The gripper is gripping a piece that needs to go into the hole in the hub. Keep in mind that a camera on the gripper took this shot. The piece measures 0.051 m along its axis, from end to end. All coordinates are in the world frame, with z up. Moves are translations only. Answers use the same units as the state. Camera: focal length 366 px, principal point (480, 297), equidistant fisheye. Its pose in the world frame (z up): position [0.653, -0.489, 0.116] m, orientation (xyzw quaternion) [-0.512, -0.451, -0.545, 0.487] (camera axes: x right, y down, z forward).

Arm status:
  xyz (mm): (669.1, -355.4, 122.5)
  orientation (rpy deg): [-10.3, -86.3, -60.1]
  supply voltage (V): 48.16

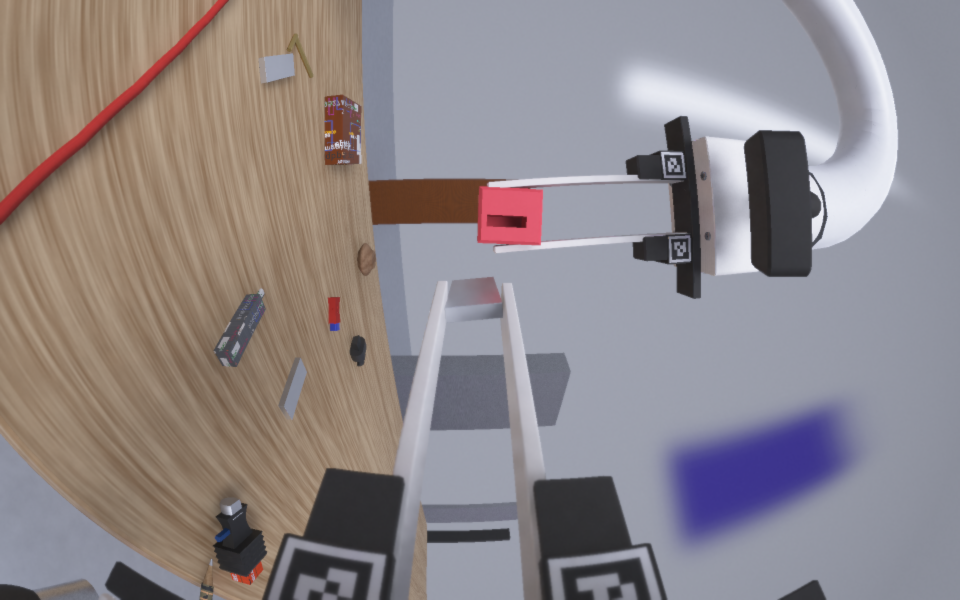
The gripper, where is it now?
(669.1, -355.4, 122.5)
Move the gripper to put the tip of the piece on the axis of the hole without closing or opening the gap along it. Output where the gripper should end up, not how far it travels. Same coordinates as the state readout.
(639.7, -358.3, 138.7)
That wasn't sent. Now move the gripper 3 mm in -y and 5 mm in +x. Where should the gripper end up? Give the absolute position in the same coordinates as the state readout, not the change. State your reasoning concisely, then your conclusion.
Now at (669.1, -355.4, 122.5)
Move by (5.0, -3.0, 0.0)
x: 669.1 + 5.0 = 674.1
y: -355.4 - 3.0 = -358.4
z: 122.5 + 0.0 = 122.5
Answer: (674.1, -358.4, 122.5)
